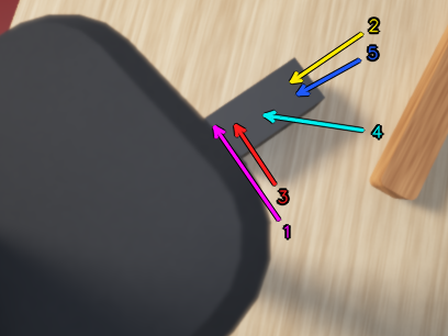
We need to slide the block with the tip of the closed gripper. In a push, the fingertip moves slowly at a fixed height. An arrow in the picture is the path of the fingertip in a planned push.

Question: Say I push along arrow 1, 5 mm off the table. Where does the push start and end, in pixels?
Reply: From (278, 219) to (215, 127)

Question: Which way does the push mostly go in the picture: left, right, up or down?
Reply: up

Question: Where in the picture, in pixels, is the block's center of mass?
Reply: (261, 114)

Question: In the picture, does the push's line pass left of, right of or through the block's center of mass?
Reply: Left of it

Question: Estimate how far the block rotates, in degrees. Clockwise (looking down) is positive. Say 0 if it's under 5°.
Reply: 49
